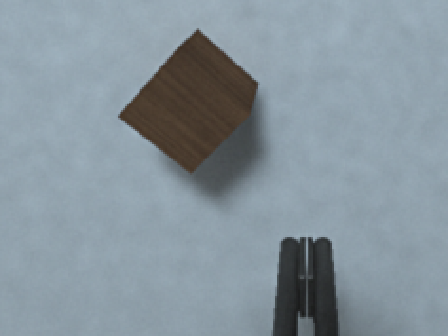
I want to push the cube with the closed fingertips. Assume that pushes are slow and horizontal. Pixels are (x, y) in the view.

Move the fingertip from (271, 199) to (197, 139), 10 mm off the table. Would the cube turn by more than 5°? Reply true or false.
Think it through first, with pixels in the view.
In the view, it goes mostly left.
The center of mass is at (194, 98).
The push's line passes below the center of mass.
Pushing left, below the center of mass, turns it clockwise.
Answer: true
